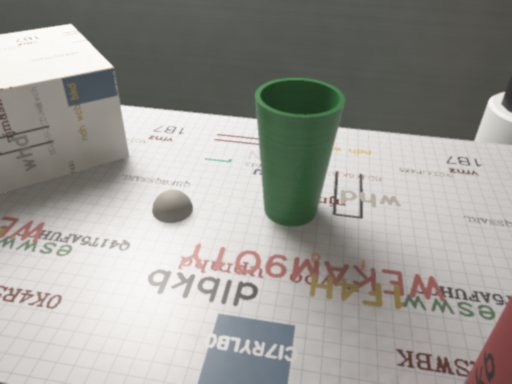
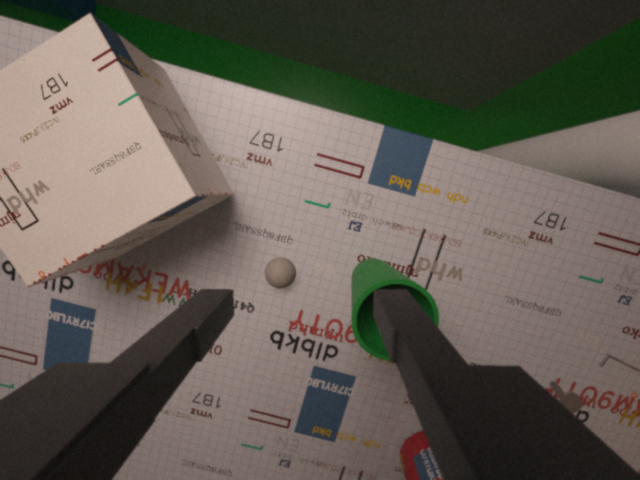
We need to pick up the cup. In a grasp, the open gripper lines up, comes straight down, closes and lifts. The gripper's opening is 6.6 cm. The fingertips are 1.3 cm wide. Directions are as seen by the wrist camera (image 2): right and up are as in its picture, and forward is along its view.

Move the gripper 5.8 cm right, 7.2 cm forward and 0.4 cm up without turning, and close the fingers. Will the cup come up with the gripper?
No.

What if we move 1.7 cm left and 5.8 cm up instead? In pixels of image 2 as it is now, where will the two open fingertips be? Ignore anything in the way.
(197, 180) and (336, 180)

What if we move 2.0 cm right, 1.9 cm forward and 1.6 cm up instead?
(281, 264) and (403, 264)

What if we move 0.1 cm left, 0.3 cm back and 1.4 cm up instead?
(229, 274) and (372, 274)

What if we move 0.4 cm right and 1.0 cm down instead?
(242, 322) and (381, 322)

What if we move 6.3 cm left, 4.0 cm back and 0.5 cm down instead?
(11, 340) and (205, 342)

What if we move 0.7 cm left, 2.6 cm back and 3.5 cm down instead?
(195, 408) and (367, 409)

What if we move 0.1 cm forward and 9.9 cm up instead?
(234, 94) and (373, 93)

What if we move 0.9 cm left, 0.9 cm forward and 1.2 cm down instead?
(221, 321) and (352, 322)
